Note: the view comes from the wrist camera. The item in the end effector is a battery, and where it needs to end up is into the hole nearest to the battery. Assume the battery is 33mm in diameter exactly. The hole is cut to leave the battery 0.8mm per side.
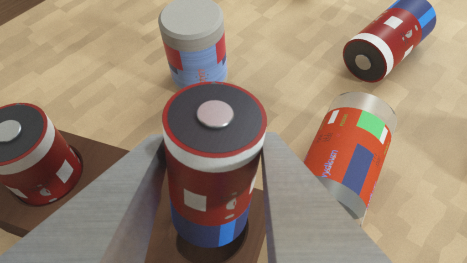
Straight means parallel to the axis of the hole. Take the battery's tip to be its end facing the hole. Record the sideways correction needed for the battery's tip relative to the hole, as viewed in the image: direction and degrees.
Right, 8°
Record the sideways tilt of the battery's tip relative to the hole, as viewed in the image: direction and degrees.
Left, 8°
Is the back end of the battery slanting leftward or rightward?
It slants rightward.
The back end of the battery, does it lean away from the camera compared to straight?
Yes
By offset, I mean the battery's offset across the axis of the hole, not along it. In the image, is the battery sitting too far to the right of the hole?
Yes
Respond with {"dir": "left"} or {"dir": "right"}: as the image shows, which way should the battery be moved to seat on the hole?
{"dir": "left"}
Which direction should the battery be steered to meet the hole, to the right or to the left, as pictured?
It should be steered to the left.
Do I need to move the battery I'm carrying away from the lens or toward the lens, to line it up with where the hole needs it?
I need to move it toward the lens.
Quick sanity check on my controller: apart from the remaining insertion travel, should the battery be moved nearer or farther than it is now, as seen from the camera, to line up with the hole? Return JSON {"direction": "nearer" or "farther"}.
{"direction": "nearer"}
